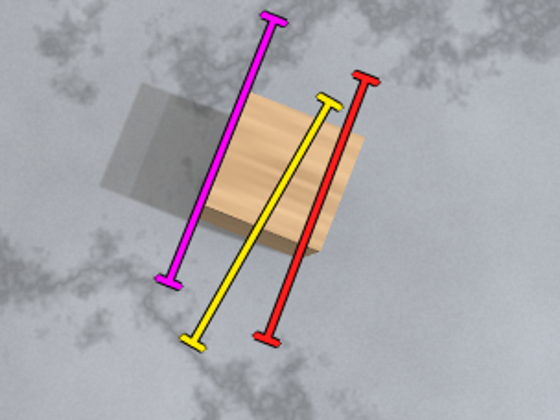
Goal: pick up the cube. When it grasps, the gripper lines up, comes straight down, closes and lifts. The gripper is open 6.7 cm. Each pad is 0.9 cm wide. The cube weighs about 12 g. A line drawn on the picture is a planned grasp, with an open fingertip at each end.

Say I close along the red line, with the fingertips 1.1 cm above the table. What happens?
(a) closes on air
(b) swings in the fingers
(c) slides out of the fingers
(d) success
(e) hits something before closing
d
